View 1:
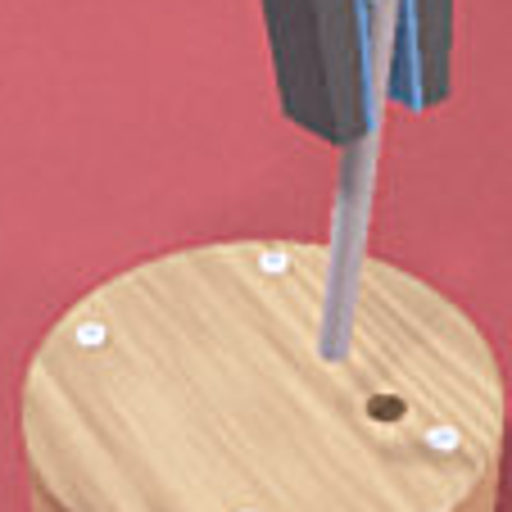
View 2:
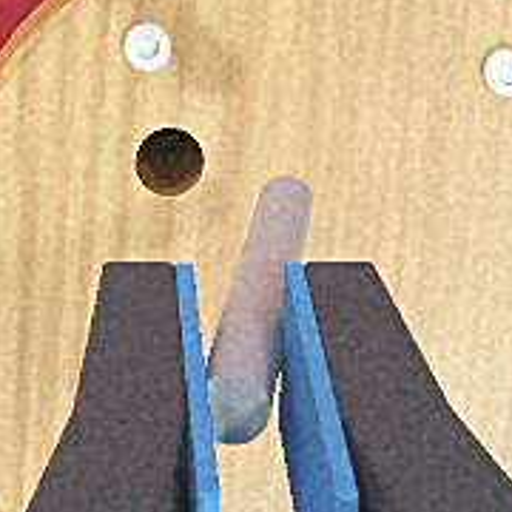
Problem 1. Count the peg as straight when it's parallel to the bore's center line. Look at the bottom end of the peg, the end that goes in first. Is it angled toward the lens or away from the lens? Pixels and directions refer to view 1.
toward
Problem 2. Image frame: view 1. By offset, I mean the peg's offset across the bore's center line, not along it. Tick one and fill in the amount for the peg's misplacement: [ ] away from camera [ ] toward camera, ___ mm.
Toward camera, 5.4 mm
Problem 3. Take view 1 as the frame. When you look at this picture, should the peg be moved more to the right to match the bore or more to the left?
right
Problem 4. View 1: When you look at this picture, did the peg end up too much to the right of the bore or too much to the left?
left
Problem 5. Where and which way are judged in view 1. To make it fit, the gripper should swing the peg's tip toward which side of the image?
Right
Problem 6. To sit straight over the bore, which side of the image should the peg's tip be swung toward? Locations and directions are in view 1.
Right
